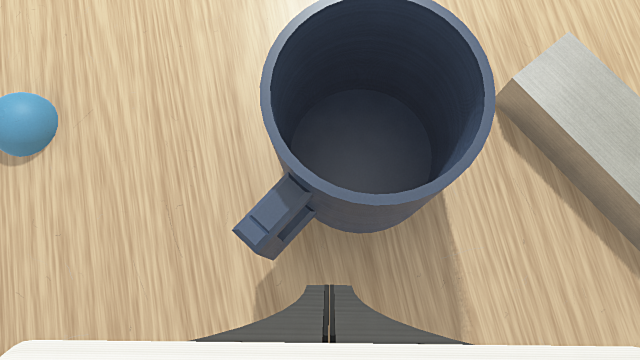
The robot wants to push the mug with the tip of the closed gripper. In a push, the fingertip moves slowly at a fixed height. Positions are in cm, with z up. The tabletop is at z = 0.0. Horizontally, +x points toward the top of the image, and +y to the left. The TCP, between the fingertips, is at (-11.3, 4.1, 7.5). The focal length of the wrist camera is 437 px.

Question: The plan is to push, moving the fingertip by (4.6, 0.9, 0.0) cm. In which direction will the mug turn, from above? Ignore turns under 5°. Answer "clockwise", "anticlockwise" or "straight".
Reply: clockwise

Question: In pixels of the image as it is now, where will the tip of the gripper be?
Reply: (301, 155)

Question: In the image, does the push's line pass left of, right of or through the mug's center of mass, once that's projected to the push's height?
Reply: Left of it

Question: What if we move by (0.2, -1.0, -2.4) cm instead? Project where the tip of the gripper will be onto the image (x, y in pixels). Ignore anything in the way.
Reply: (357, 291)
